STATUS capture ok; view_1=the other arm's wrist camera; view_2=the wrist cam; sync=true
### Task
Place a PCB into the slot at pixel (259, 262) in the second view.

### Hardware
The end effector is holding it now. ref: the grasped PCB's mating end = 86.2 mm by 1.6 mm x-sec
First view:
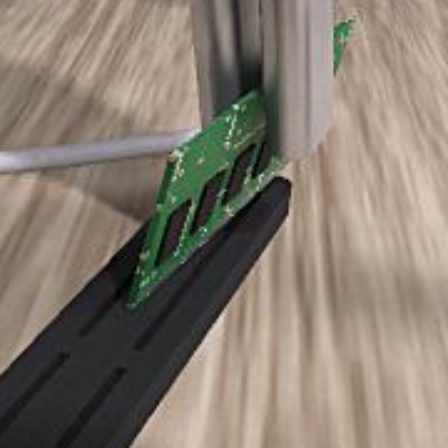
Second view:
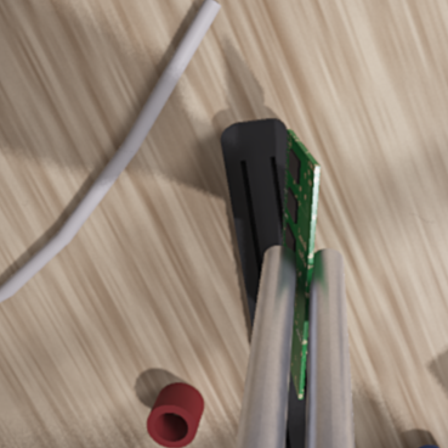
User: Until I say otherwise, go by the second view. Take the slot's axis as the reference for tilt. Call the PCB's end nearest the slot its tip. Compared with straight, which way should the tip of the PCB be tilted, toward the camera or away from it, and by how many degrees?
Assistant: Away from the camera, 5°

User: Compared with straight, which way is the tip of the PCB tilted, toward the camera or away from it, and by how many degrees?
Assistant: Toward the camera, 5°

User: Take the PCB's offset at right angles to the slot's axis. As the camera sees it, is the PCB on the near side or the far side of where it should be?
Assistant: the near side

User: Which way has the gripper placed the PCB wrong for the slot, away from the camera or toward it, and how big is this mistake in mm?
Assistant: Toward the camera, 16.5 mm.

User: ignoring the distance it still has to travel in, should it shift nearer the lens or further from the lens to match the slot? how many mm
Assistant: further from the lens, 16.5 mm

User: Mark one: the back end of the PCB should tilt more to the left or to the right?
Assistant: left

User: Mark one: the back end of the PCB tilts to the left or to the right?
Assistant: right

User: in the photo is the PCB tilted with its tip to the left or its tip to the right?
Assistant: left

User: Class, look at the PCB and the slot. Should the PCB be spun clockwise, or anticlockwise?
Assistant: anticlockwise

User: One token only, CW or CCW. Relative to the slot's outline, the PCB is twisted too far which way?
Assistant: CW

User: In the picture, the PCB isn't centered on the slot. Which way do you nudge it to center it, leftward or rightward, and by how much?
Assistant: Leftward, 7.3 mm
